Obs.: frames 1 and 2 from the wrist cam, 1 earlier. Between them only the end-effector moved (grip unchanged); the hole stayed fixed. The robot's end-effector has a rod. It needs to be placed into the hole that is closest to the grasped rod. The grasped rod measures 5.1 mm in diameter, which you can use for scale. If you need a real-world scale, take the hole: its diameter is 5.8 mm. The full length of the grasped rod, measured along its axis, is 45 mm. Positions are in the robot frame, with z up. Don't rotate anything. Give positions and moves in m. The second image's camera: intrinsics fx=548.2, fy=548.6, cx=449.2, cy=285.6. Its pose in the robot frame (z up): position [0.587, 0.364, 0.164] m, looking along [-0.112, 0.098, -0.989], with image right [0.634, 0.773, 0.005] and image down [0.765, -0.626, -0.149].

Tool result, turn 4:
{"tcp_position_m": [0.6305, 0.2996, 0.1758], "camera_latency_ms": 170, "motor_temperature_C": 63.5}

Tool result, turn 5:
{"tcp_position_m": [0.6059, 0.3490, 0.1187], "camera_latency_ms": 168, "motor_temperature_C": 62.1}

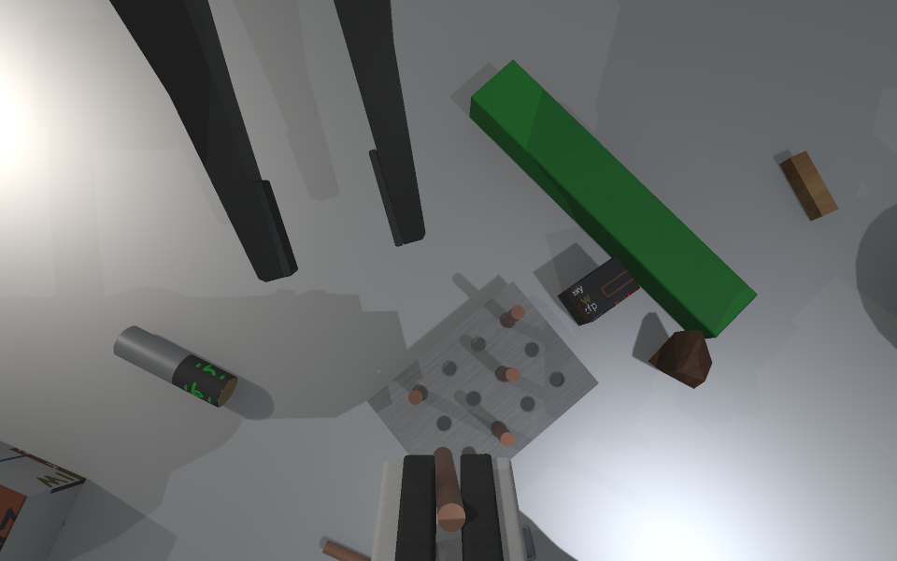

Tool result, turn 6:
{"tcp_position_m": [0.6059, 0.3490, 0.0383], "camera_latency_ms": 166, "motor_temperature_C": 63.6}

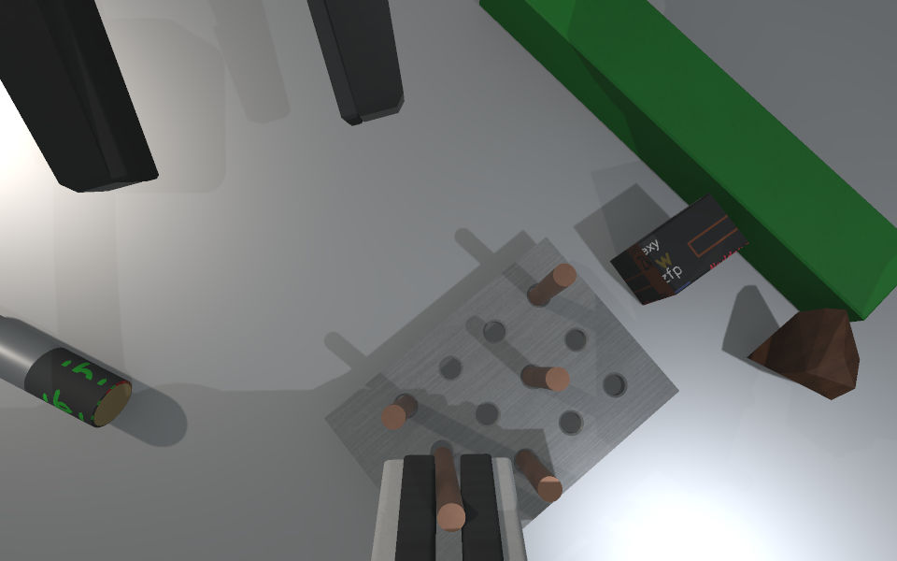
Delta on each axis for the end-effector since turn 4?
[-0.0246, 0.0494, -0.1375]
